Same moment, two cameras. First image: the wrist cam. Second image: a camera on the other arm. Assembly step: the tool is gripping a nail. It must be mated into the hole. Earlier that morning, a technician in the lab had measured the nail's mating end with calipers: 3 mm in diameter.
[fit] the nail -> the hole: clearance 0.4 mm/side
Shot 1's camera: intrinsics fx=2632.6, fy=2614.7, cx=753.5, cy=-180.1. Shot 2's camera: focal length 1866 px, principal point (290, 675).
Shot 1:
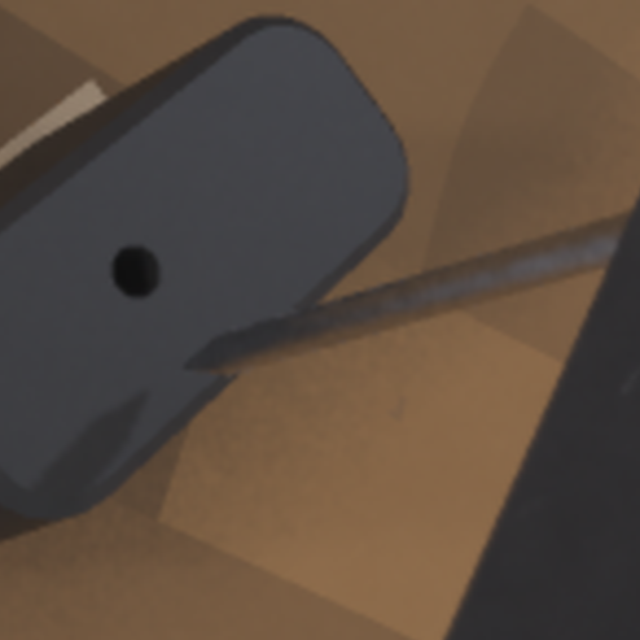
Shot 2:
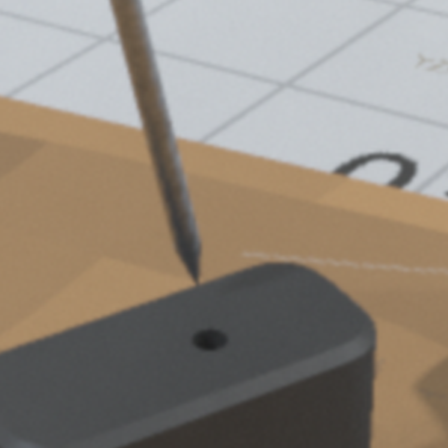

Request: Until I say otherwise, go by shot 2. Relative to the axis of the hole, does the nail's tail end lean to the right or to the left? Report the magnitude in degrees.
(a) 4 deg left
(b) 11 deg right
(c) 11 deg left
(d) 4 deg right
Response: c
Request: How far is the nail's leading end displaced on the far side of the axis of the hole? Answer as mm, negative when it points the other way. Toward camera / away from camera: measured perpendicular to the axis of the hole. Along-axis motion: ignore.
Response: 7.4
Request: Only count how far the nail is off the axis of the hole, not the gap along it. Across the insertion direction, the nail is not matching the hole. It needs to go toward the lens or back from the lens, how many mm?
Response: Toward the lens, 7.4 mm.
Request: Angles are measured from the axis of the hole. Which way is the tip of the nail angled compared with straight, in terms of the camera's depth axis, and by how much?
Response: Toward the camera, 2°
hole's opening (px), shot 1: (136, 271)
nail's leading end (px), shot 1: (185, 366)
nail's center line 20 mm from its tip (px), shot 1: (382, 308)
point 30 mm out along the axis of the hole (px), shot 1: (360, 165)
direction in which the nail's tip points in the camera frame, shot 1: [-0.77, 0.31, 0.56]
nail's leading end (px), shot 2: (197, 283)
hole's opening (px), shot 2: (209, 339)
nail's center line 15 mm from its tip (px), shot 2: (165, 157)
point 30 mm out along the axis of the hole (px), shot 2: (202, 74)
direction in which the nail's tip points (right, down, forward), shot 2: [0.18, 0.71, 0.69]
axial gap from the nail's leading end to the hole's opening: 2.1 mm
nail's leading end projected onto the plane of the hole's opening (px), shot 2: (197, 299)
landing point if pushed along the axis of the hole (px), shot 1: (170, 372)
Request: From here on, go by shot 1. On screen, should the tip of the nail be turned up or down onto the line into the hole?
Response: down
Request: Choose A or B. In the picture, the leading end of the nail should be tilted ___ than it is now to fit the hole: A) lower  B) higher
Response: A
